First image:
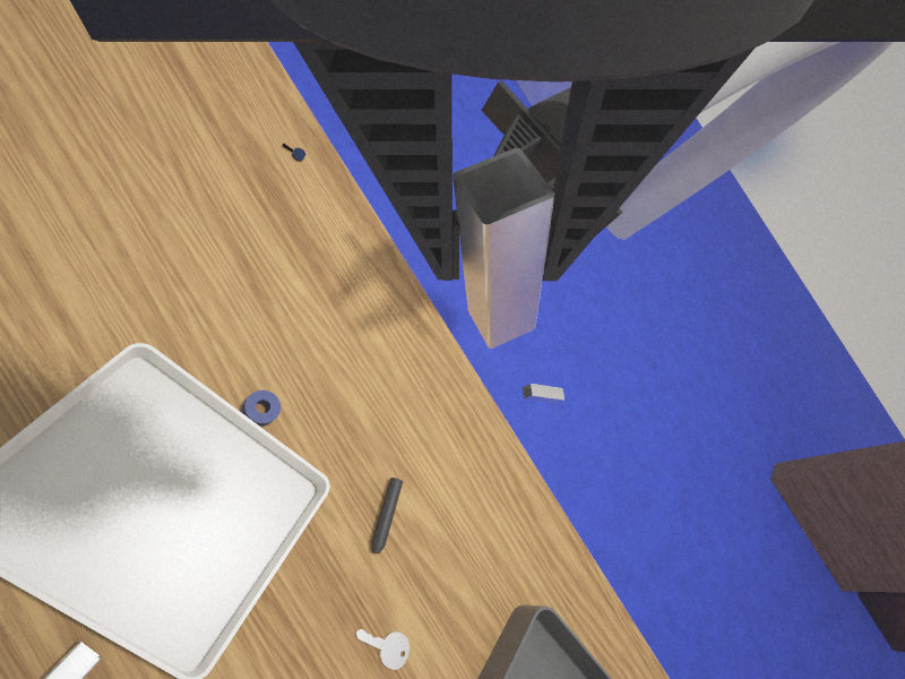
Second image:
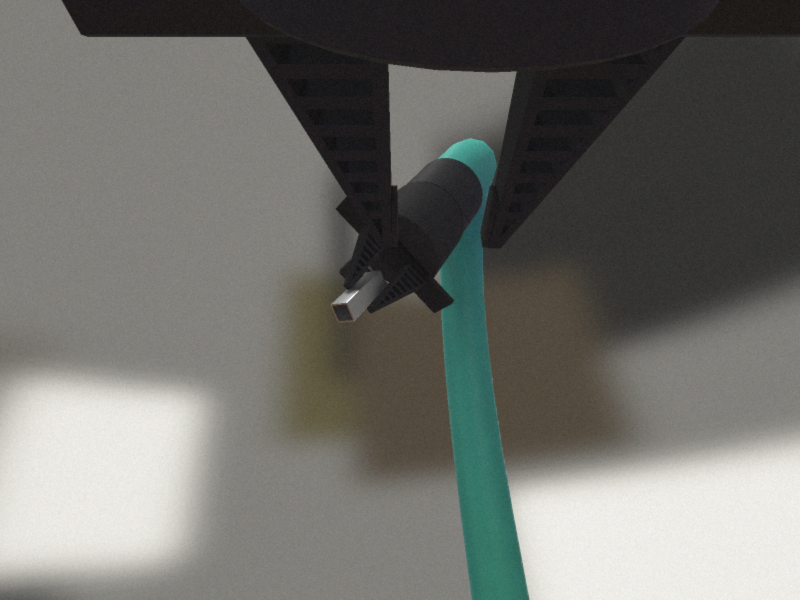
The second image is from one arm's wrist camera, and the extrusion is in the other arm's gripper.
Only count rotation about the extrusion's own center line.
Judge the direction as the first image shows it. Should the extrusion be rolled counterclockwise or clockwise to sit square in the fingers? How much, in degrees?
25° clockwise

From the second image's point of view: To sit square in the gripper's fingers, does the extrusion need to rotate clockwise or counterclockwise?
counterclockwise
